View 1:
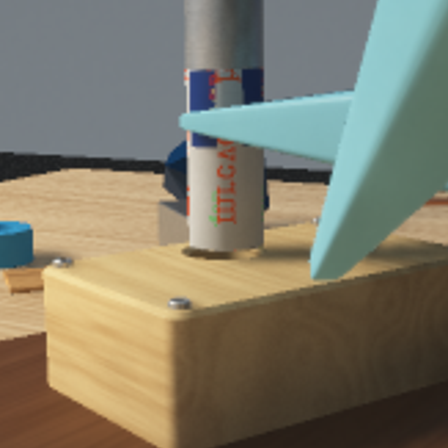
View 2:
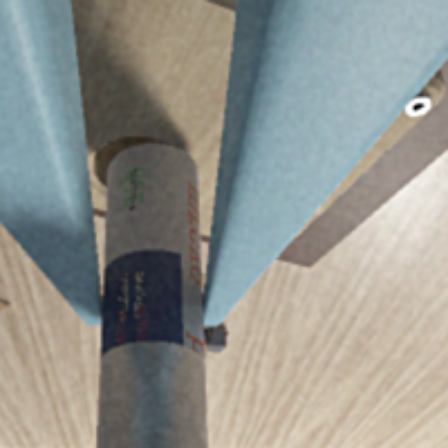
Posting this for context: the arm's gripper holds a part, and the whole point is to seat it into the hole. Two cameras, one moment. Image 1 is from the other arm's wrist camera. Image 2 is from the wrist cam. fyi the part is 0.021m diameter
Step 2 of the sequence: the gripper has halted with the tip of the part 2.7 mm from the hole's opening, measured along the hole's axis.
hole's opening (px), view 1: (224, 250)
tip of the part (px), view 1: (226, 244)
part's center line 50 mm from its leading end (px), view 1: (224, 61)
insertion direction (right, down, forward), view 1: [0.03, 0.97, 0.23]
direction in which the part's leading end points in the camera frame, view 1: [0.03, 0.97, 0.23]
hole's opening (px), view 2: (137, 172)
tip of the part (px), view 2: (153, 173)
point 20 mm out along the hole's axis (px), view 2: (136, 243)
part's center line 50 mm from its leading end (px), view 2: (152, 372)
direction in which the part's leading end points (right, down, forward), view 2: [0.00, -0.89, 0.45]
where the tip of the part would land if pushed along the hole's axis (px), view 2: (153, 164)
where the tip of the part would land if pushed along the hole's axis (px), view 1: (226, 254)
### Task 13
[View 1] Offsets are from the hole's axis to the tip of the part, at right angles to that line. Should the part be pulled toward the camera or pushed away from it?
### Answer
pushed
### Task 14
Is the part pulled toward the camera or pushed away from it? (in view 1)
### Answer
pulled
